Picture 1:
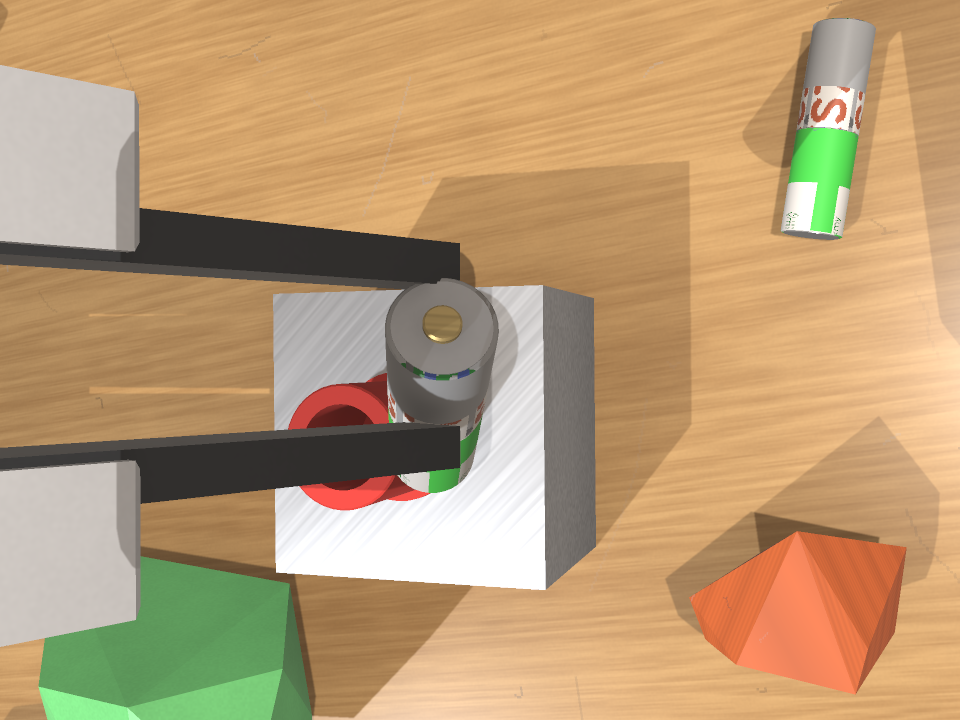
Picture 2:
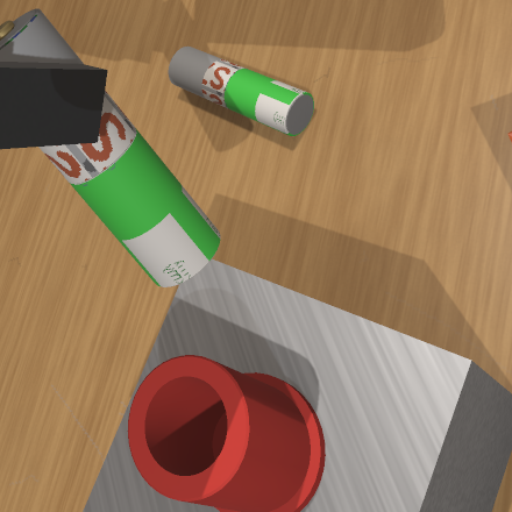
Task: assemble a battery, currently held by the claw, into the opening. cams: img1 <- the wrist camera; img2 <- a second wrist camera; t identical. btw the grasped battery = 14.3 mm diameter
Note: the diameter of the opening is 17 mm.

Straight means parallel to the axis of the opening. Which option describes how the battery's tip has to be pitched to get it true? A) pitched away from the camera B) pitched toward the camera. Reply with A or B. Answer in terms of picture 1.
B
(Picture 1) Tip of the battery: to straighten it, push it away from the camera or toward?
Toward
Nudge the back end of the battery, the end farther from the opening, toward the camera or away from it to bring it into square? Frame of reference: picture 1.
Away from it
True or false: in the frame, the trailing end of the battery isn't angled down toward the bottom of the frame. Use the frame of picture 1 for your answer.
True
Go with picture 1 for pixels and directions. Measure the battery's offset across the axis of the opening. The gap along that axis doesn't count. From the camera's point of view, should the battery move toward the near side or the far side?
Toward the far side.
